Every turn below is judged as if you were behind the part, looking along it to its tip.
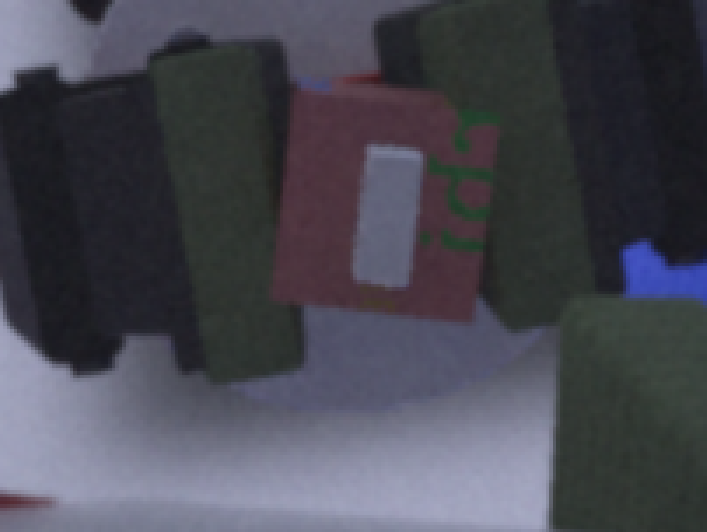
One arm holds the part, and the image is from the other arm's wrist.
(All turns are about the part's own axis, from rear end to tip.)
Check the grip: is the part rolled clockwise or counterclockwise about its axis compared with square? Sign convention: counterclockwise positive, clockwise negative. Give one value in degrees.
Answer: 17
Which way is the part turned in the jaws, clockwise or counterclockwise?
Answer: counterclockwise
